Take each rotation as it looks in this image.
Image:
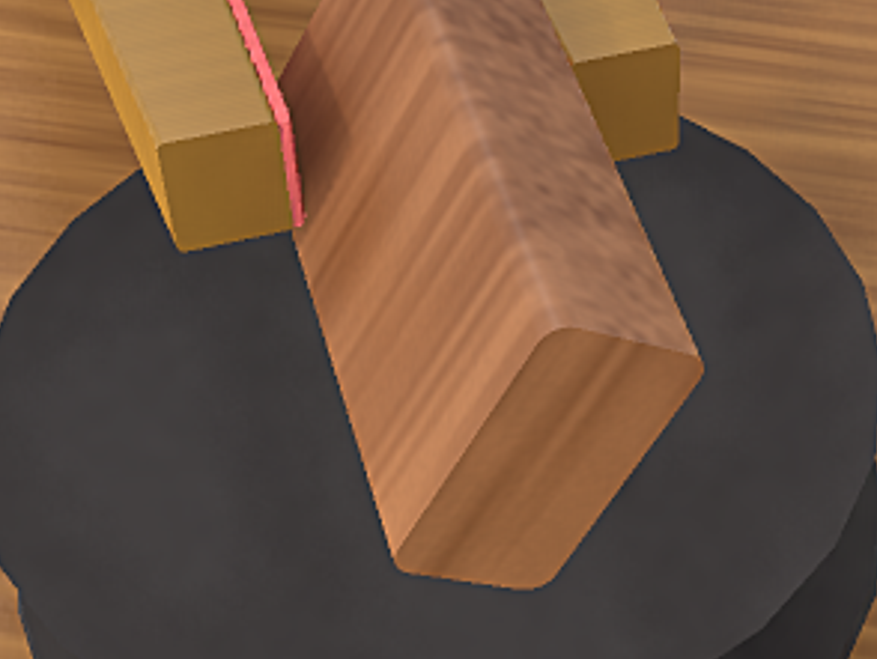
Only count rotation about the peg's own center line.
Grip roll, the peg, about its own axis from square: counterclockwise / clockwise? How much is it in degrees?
Clockwise, 30.9°
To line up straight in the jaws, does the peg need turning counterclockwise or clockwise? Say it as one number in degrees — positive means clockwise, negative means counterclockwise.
-30.9
